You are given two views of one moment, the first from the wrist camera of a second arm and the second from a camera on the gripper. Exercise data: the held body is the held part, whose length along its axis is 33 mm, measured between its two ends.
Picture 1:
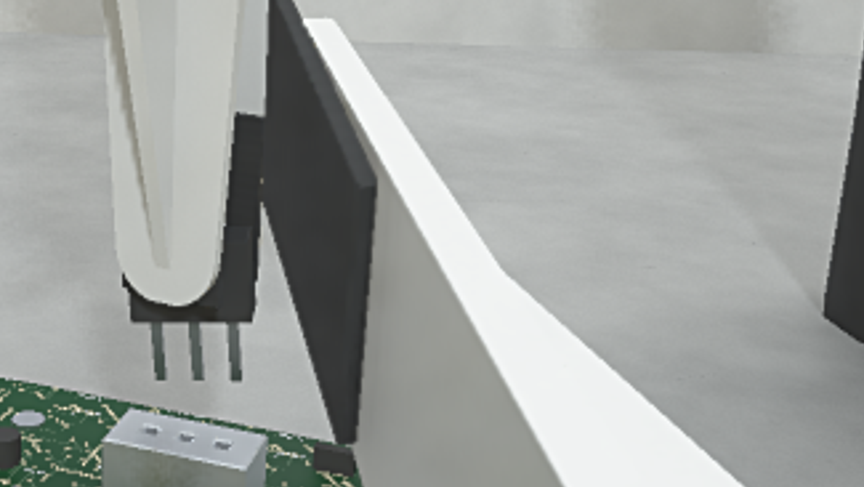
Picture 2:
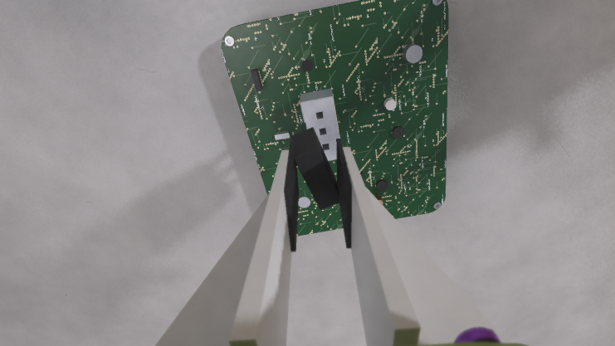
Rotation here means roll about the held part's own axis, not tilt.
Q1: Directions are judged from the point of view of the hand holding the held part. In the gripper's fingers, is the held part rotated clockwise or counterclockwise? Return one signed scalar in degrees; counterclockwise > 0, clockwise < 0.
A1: +19
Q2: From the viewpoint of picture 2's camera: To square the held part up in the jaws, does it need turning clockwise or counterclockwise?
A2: Clockwise
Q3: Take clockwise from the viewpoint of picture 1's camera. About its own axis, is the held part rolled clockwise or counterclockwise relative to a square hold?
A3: Counterclockwise
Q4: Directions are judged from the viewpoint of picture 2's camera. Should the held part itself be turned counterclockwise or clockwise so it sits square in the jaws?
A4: Clockwise
